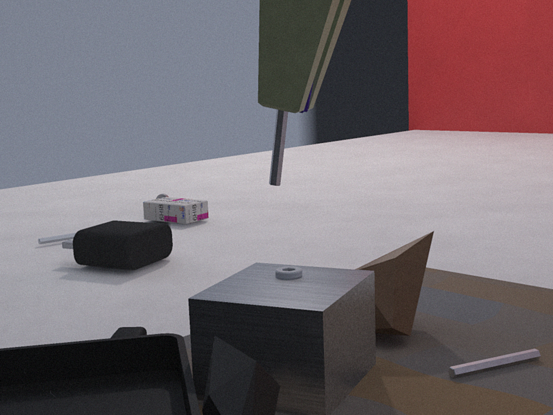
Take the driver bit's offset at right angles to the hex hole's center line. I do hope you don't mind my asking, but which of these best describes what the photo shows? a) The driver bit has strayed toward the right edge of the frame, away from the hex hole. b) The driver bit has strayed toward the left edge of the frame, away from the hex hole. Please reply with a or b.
b

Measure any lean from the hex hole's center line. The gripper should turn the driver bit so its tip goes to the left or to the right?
So the tip goes to the right.

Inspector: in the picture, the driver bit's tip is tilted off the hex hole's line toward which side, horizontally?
Left
